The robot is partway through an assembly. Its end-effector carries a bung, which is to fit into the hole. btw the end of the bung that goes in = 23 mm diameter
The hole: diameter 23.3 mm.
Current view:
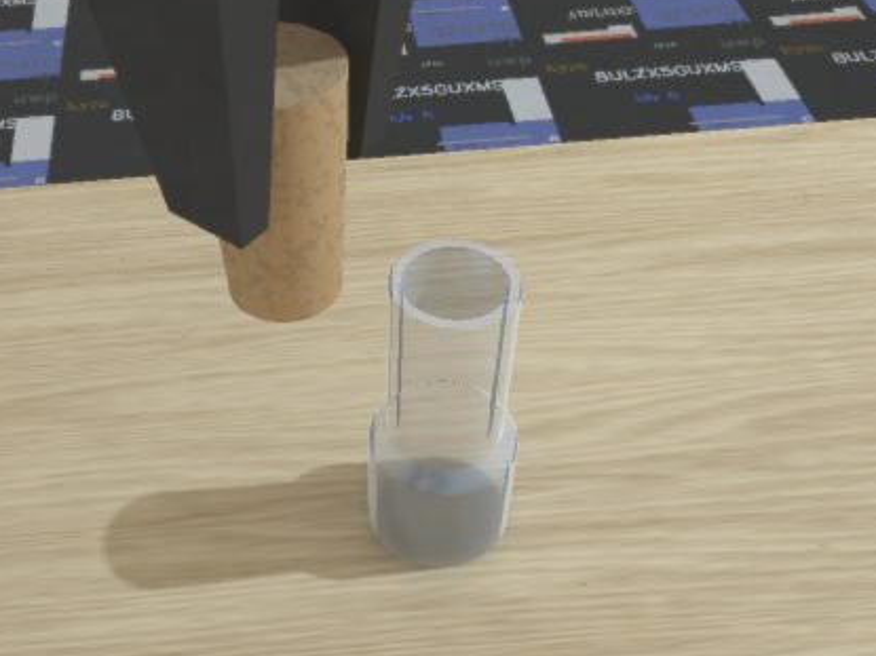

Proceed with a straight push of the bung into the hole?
No. Move the bung 33 mm to the right and 26 mm further from the camera. Then slide it straight in.
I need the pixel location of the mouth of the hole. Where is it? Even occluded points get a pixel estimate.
(455, 282)
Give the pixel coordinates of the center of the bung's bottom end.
(285, 282)
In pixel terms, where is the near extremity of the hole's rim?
(457, 320)
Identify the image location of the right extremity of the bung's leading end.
(342, 282)
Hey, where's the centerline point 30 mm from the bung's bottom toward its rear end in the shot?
(274, 145)
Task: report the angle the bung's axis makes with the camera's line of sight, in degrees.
48°
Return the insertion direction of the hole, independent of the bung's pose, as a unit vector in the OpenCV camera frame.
[0.04, 0.65, 0.76]
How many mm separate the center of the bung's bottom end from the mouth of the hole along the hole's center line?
24 mm
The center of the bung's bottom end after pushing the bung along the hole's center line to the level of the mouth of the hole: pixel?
(292, 370)
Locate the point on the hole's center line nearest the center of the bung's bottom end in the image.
(462, 193)
